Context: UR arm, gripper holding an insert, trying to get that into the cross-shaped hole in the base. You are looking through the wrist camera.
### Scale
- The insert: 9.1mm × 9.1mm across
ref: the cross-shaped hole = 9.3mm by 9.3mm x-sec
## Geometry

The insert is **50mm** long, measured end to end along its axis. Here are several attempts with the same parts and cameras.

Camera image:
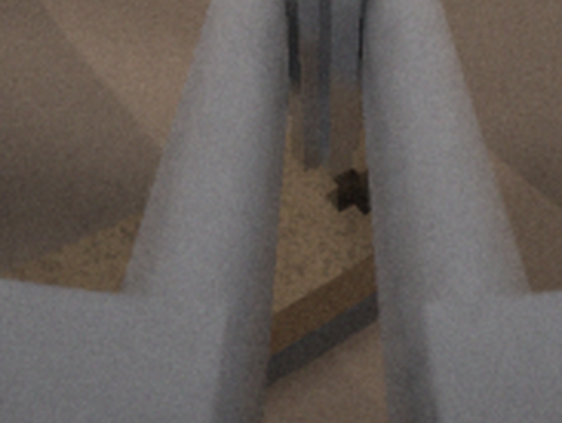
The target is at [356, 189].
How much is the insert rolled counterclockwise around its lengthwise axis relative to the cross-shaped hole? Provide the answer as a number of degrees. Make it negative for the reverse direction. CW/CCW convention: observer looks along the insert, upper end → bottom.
-6
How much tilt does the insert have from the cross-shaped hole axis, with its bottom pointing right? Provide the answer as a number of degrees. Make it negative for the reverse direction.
0
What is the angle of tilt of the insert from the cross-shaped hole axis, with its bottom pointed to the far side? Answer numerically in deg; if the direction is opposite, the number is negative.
0
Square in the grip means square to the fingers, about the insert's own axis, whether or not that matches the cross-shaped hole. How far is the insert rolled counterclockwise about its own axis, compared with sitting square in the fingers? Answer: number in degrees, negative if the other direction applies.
+30

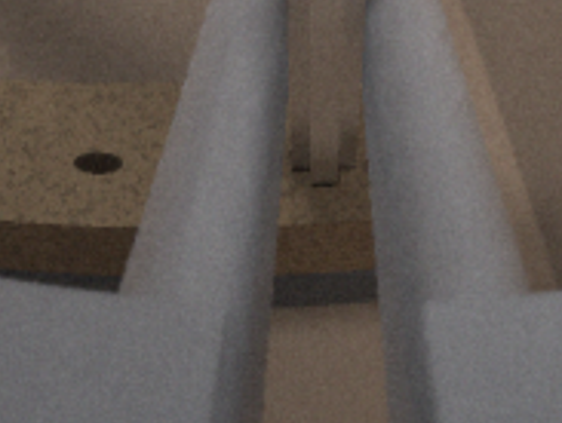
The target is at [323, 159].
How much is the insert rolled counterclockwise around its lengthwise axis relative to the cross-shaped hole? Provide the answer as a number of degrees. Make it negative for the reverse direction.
-4
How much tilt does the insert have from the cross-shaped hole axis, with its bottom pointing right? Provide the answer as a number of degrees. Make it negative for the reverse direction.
-1
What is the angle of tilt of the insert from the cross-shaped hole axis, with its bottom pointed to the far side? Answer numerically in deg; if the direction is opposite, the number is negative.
-3
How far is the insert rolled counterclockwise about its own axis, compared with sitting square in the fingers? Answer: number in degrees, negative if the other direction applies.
0

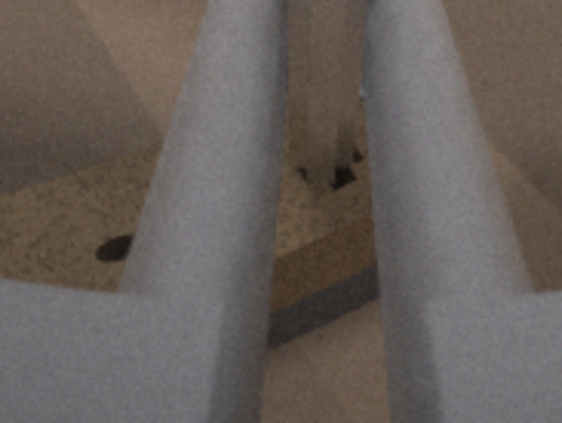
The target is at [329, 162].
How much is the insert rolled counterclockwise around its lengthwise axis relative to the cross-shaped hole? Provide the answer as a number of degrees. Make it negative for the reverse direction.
-29
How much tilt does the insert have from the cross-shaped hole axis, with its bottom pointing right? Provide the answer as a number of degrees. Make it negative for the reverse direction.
-2
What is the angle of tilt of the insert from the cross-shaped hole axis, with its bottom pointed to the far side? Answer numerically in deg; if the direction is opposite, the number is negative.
-1
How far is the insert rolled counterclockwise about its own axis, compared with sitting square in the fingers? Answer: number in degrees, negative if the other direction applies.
0

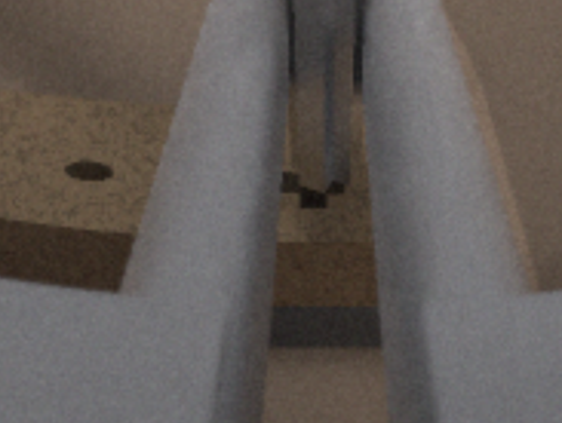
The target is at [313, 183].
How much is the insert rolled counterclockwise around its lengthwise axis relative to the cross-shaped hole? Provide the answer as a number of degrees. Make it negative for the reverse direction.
-25
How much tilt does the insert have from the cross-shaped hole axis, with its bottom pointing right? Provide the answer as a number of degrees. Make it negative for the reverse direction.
0
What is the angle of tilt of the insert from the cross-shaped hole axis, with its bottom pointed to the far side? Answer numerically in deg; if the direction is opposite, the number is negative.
0
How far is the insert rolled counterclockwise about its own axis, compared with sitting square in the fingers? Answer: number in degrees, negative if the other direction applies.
-25

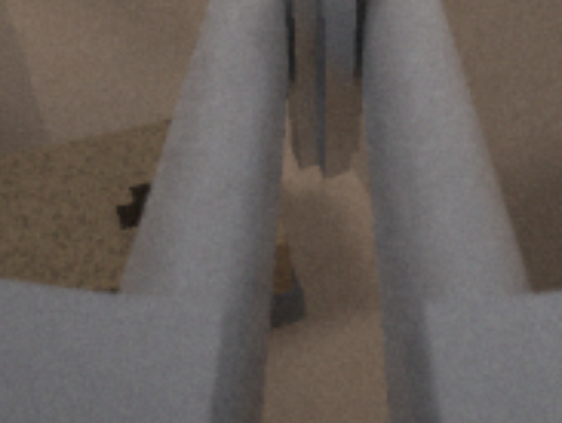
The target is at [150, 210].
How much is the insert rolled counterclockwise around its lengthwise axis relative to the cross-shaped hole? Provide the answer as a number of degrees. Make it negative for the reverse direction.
+1
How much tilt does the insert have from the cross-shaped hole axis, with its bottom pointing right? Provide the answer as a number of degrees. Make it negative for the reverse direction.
0
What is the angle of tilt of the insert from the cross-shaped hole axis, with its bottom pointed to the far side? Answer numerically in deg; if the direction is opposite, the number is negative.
0
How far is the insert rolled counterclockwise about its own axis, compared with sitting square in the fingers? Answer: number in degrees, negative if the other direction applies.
+22

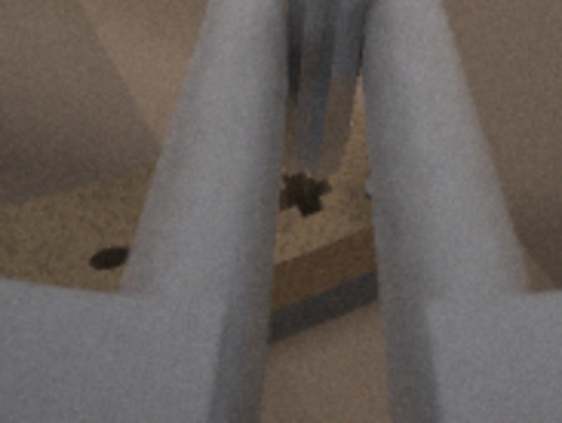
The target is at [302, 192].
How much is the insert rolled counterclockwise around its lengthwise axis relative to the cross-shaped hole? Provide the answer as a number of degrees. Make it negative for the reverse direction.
+5
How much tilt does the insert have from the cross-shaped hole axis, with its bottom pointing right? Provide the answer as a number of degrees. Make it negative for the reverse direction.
-5
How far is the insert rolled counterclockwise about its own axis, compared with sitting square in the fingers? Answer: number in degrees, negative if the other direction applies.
+31

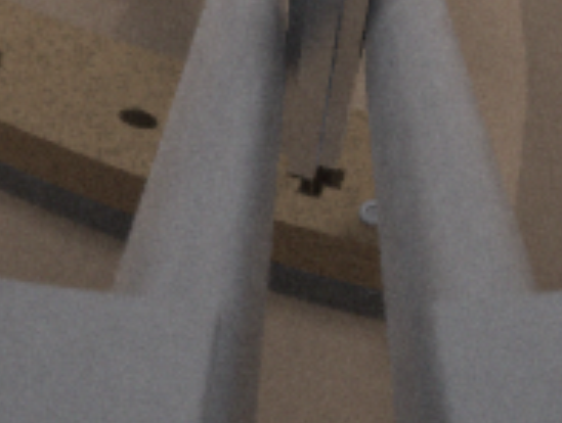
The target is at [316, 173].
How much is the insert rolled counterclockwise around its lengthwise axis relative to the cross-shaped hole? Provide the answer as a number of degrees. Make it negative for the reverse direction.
+1
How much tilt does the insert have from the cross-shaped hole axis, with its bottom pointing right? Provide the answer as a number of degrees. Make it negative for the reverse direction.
-4
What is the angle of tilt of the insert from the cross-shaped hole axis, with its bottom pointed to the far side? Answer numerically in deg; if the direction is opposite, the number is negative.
0
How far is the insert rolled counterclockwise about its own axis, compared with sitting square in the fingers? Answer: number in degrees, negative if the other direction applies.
-16

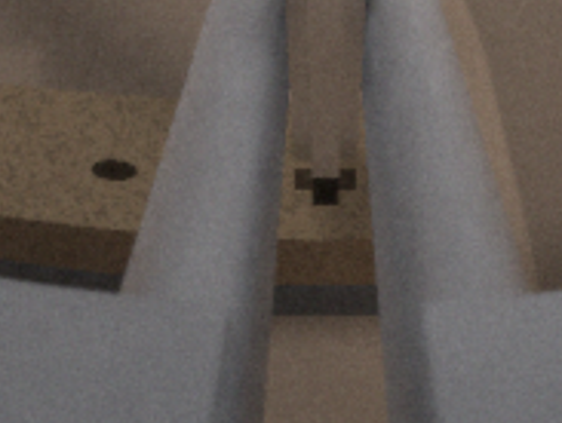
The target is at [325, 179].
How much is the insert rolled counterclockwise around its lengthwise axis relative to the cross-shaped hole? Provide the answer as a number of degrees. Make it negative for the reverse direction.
0
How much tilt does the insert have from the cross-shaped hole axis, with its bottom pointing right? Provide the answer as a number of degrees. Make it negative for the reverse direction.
0
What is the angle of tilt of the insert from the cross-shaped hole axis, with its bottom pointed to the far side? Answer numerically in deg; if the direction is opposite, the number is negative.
0
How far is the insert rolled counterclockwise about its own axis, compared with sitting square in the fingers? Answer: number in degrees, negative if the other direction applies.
0
